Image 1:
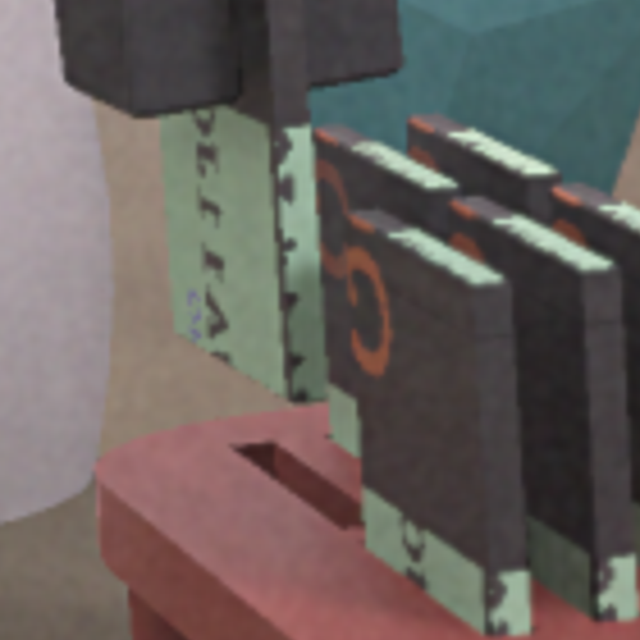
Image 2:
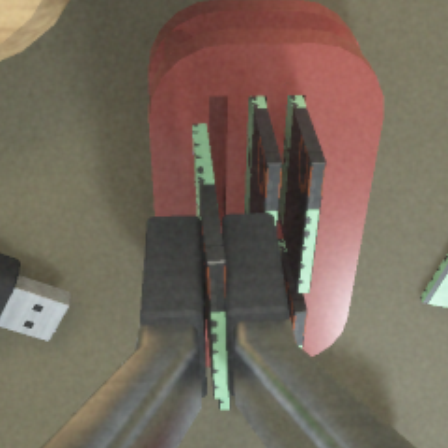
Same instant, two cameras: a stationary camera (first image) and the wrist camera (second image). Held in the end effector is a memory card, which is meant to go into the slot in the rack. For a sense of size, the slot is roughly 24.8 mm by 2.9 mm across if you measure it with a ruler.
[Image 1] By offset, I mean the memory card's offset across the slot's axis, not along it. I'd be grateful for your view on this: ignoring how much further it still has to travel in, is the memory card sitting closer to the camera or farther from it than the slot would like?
closer
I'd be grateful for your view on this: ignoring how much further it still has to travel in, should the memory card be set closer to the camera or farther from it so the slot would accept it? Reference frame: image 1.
farther
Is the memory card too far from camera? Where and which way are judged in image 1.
No
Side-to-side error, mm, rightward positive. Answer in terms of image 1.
-3 mm
